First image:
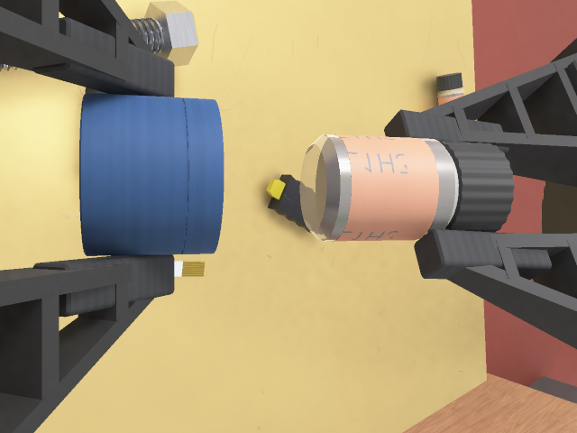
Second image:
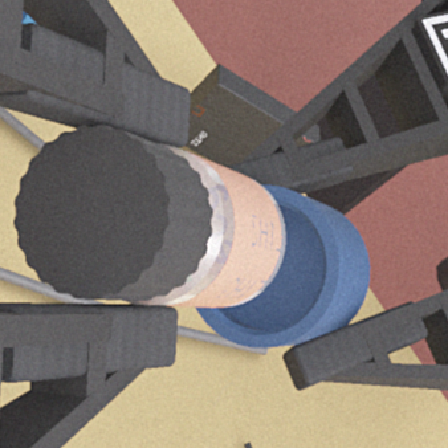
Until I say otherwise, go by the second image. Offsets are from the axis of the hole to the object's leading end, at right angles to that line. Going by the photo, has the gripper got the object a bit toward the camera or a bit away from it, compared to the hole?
A bit toward the camera, 1 mm.
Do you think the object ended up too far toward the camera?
Yes
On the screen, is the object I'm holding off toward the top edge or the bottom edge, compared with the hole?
top
